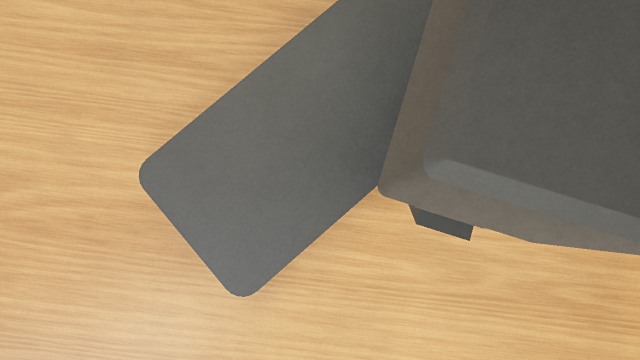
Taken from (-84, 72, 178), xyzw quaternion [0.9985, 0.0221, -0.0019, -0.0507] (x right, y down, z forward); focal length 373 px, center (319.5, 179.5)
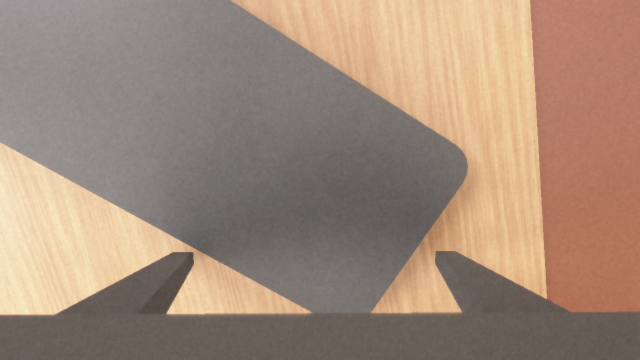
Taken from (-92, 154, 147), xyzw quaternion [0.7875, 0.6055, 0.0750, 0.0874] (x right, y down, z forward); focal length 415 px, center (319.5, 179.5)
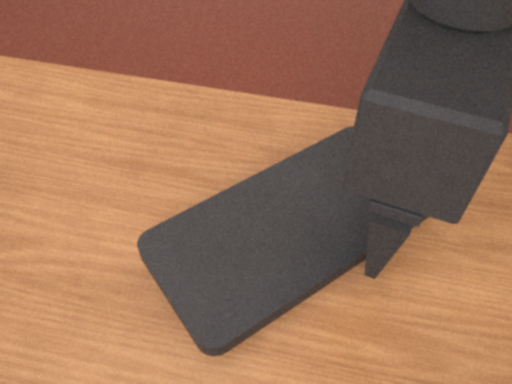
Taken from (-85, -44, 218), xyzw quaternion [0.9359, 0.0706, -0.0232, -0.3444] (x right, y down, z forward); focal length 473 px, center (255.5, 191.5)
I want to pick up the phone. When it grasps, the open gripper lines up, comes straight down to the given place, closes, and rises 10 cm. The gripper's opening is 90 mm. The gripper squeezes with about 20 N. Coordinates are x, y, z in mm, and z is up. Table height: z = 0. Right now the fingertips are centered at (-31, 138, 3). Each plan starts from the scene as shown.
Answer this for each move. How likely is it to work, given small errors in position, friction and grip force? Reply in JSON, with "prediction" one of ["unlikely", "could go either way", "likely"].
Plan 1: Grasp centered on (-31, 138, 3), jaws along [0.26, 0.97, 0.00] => {"prediction": "unlikely"}
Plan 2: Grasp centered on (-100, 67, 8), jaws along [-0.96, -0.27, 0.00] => {"prediction": "unlikely"}
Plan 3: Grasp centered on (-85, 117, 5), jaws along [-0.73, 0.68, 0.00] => {"prediction": "likely"}
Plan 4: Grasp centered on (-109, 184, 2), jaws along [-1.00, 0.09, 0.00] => {"prediction": "unlikely"}
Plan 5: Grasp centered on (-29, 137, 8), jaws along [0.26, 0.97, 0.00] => {"prediction": "unlikely"}
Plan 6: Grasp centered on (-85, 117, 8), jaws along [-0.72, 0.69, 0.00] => {"prediction": "could go either way"}
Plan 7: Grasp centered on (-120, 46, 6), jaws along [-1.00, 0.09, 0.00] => {"prediction": "unlikely"}
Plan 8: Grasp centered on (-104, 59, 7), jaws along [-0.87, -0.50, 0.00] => {"prediction": "unlikely"}
